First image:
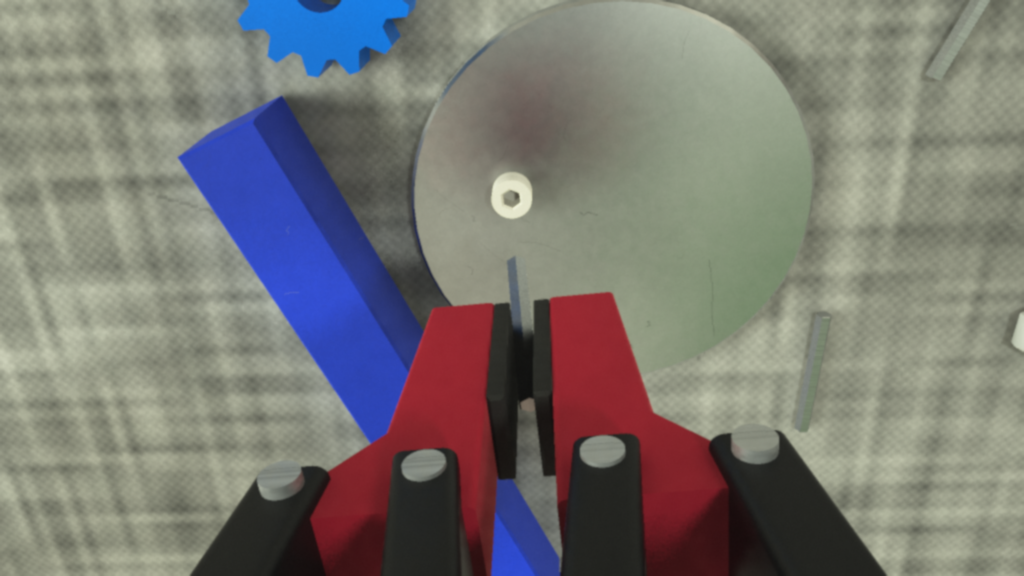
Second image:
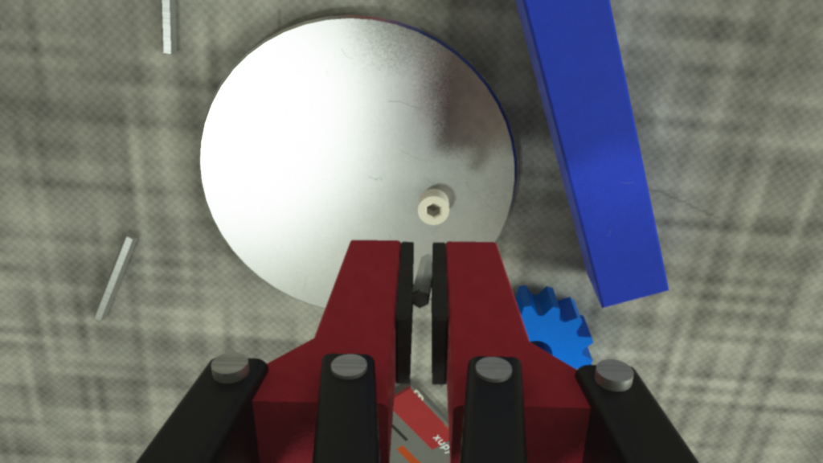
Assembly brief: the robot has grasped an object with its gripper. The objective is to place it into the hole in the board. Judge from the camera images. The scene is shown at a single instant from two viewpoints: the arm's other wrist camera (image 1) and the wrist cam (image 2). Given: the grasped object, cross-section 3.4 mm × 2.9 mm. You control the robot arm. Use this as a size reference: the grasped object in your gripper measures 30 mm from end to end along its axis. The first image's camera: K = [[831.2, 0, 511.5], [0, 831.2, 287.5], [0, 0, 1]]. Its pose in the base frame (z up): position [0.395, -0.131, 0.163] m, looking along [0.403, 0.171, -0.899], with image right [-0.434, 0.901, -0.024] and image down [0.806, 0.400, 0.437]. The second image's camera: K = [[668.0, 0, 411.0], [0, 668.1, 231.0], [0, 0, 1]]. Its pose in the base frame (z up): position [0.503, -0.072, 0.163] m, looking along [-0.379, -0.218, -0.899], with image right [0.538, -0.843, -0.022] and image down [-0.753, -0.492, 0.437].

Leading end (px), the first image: (516, 262)
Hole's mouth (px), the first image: (511, 199)
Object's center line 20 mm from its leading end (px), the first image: (524, 350)
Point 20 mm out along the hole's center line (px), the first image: (508, 239)
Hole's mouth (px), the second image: (433, 210)
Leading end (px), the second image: (428, 261)
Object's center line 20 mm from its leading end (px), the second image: (423, 284)
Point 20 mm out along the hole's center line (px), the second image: (434, 247)
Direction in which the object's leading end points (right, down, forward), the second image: [0.07, -0.17, 0.98]
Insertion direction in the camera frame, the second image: [0.02, -0.44, 0.90]
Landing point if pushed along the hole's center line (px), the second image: (428, 207)
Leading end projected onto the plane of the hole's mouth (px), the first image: (519, 203)

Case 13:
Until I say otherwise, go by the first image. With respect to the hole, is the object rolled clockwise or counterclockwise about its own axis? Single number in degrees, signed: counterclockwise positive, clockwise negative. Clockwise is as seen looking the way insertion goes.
-1

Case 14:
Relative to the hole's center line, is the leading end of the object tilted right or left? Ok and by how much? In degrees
Left, 6°

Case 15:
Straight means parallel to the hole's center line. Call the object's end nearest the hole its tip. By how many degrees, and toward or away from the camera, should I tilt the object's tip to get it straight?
16 degrees, away from the camera.

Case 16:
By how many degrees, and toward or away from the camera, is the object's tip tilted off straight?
16 degrees, toward the camera.

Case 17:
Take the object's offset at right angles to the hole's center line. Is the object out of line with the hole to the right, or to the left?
right

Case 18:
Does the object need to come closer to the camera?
Yes.

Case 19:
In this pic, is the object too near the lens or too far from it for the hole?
Too far

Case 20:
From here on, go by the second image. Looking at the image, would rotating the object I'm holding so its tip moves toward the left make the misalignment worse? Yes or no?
No

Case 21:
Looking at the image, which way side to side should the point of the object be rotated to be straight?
Left
